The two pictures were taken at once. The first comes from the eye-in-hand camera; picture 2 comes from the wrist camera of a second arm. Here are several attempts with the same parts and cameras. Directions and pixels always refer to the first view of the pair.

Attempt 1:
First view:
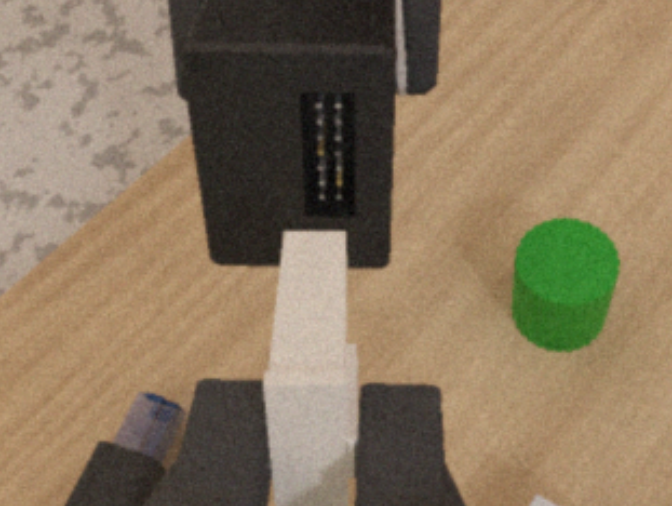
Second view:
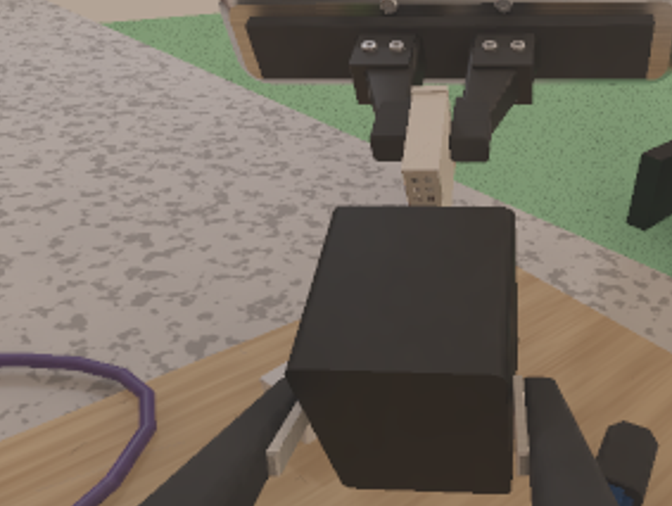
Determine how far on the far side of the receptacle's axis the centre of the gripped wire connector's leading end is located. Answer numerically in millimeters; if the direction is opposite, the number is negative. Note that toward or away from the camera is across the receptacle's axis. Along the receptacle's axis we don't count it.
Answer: 7
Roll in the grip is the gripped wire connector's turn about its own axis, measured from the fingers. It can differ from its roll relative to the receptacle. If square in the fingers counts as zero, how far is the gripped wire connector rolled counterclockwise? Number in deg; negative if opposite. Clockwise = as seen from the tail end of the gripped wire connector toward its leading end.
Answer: 0
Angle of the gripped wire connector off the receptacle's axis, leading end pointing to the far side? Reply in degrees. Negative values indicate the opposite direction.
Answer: 2
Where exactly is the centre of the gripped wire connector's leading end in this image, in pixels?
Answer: (317, 296)
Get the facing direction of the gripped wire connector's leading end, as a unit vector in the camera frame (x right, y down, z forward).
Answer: [-0.01, -0.60, 0.80]

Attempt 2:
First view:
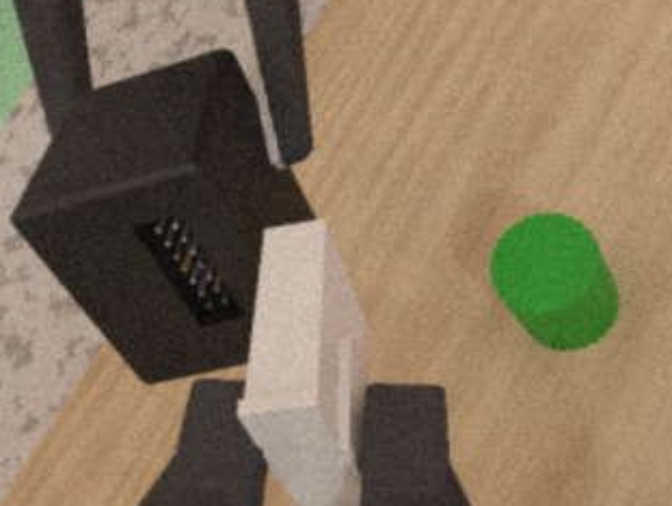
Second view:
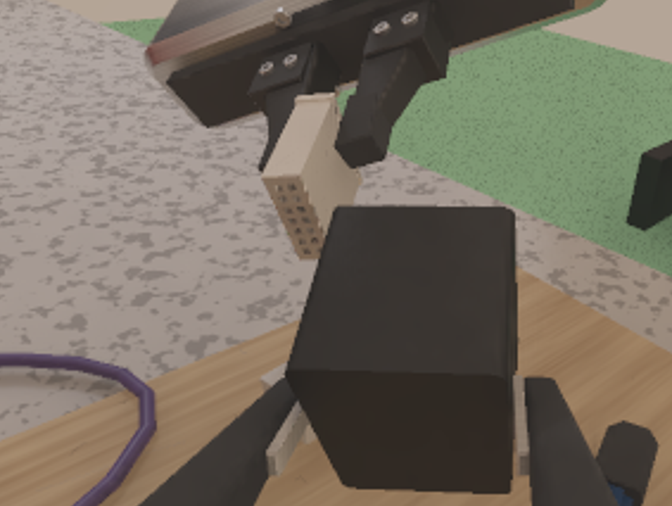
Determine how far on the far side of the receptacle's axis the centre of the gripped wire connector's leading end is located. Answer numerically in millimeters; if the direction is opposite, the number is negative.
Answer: -15
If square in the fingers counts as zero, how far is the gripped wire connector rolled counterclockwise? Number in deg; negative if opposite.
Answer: 14
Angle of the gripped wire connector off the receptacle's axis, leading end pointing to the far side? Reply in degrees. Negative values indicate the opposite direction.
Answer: -4
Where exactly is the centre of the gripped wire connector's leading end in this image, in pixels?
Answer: (320, 280)
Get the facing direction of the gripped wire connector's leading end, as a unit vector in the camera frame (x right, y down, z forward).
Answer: [0.00, -0.72, 0.70]

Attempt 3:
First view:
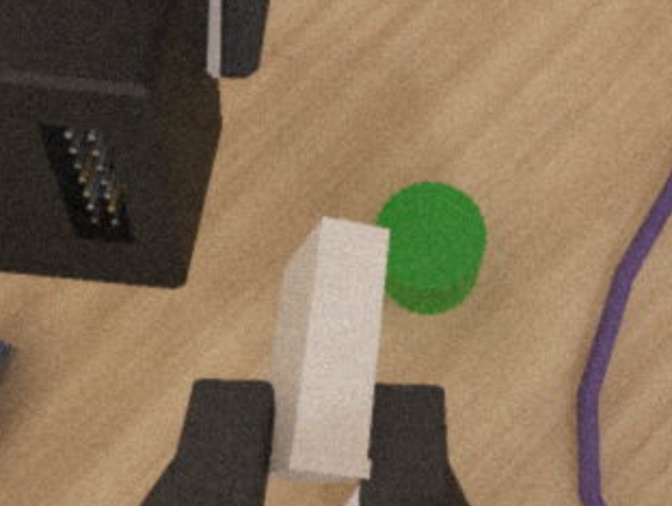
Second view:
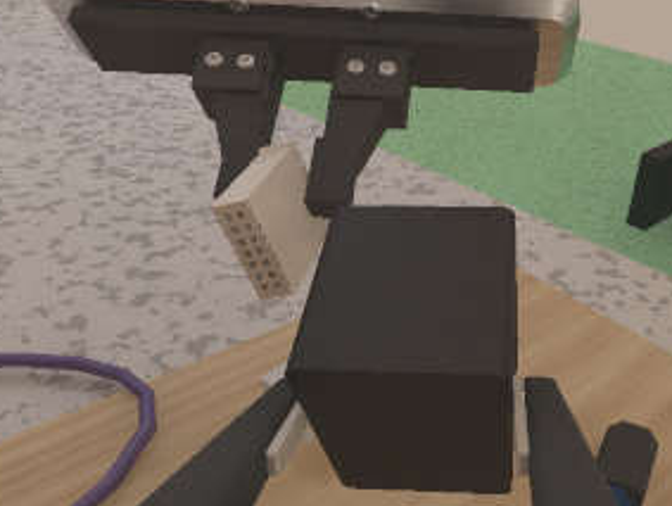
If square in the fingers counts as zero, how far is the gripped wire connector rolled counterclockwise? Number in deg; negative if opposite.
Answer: -17
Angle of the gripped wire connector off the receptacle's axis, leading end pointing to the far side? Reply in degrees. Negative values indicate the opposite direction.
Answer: -17
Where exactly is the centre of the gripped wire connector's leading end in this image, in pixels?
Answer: (332, 249)
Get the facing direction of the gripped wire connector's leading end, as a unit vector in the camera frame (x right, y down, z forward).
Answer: [0.10, -0.94, 0.33]

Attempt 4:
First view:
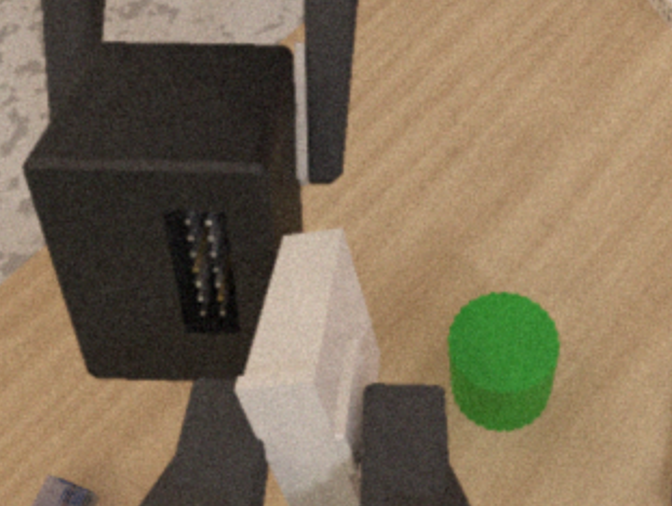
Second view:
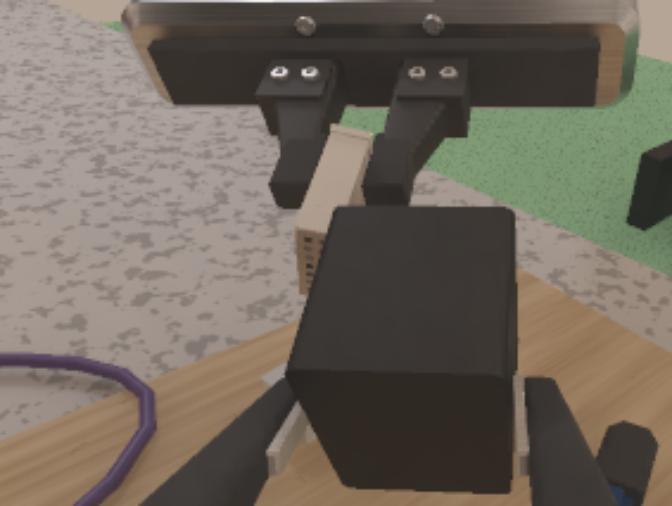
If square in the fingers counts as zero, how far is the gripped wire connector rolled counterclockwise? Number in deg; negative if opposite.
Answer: 14
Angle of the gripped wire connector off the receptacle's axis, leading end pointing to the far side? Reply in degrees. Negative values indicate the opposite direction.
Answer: 2
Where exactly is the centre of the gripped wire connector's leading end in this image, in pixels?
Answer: (334, 296)
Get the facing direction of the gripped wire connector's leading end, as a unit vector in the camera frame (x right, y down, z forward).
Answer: [0.09, -0.60, 0.79]
